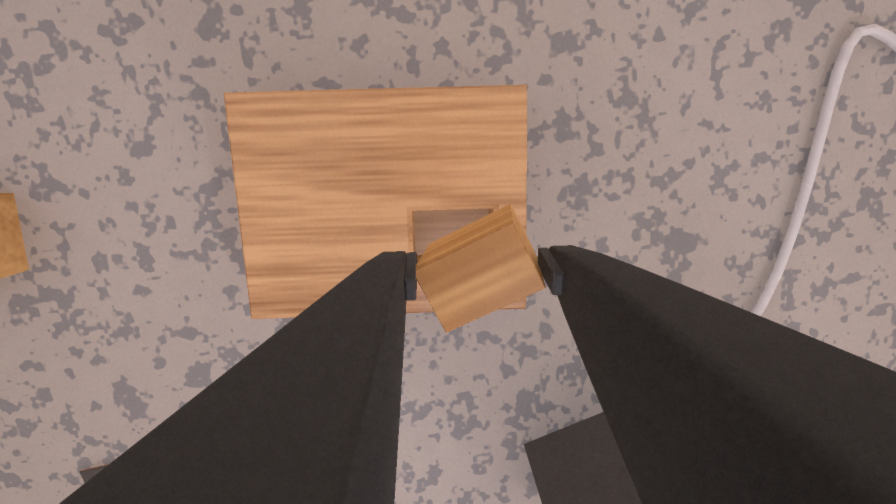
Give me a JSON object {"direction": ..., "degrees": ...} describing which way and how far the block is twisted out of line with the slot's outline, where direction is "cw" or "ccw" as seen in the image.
{"direction": "ccw", "degrees": 26}
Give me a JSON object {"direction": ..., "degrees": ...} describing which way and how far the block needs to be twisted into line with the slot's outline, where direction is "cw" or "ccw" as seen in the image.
{"direction": "cw", "degrees": 26}
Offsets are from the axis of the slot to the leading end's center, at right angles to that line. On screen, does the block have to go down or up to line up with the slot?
Down
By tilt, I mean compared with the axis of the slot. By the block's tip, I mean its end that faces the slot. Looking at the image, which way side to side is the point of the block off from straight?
Right
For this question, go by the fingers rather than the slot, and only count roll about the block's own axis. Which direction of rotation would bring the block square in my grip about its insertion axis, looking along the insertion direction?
Clockwise
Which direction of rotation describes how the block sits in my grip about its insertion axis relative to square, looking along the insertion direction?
Counterclockwise
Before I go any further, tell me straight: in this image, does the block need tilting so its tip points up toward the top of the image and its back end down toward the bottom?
No
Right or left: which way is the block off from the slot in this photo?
It's off to the right.
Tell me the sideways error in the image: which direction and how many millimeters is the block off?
Right, 6 mm
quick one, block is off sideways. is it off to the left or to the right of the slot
to the right
